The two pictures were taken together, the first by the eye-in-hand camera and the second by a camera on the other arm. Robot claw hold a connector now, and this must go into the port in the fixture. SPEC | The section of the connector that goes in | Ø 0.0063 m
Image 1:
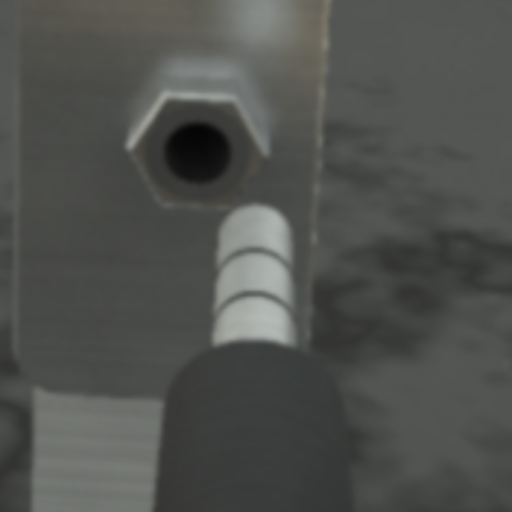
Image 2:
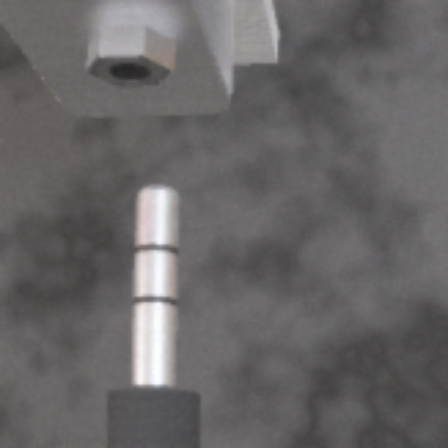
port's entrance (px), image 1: (197, 152)
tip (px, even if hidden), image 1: (255, 233)
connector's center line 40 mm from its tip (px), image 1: (253, 503)
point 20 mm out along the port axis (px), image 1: (189, 243)
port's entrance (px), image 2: (129, 71)
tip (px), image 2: (158, 189)
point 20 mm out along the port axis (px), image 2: (122, 195)
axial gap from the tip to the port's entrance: 19.6 mm
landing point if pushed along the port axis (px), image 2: (164, 67)
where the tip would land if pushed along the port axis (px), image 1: (256, 145)

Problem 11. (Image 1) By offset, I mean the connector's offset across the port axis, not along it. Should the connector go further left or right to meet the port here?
left

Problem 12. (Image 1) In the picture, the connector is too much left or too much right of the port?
Too much right
